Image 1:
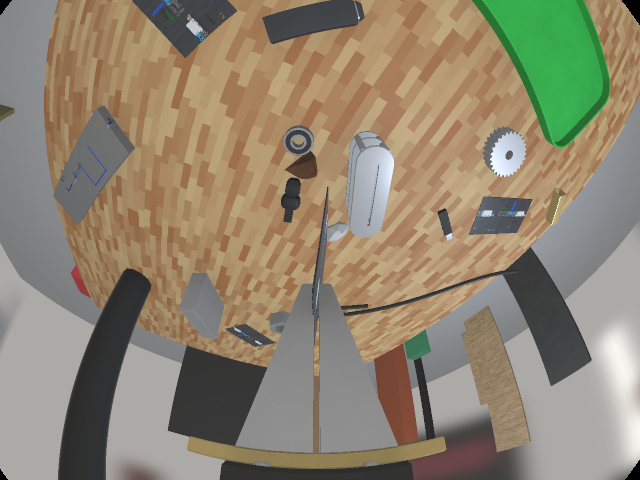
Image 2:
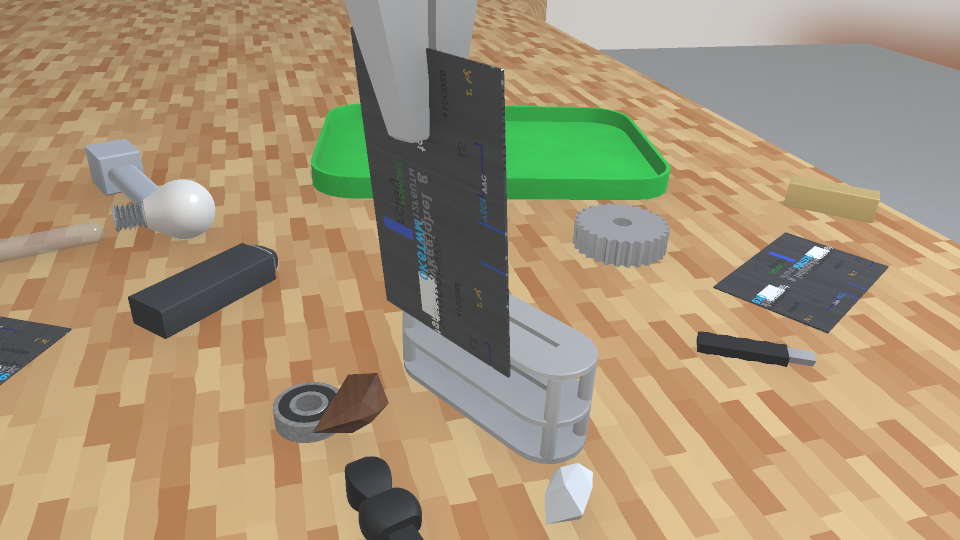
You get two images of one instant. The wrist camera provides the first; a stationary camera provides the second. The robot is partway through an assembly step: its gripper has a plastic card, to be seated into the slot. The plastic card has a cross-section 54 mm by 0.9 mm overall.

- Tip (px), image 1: (327, 218)
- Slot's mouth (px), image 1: (373, 197)
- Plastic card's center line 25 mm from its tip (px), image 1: (324, 240)
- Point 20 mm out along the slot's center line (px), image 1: (378, 212)
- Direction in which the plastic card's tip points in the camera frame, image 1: [0.11, -0.67, 0.73]
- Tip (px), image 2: (444, 335)
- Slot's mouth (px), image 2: (497, 311)
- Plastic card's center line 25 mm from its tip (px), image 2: (438, 265)
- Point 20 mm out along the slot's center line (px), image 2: (500, 260)
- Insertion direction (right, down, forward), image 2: [-0.04, 0.87, 0.49]
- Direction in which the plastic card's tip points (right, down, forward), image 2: [0.04, 0.83, 0.55]
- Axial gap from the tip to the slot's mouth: 11 mm
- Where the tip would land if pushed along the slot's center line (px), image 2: (443, 366)
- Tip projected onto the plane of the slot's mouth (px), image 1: (326, 209)
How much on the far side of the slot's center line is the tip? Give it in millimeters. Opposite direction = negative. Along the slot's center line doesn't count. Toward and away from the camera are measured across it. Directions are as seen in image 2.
-33
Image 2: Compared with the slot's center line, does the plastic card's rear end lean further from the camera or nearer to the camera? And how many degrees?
Nearer, 4.3°
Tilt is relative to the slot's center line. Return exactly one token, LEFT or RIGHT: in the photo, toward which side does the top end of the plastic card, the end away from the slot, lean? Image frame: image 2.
LEFT
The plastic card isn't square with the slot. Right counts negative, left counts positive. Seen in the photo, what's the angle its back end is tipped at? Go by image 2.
4.4°
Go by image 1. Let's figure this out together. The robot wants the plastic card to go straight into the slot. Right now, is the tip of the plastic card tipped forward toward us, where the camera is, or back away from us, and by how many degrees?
Back away from us, 1.6 degrees.
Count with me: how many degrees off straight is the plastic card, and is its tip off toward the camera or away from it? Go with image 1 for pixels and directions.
1.6 degrees, away from the camera.
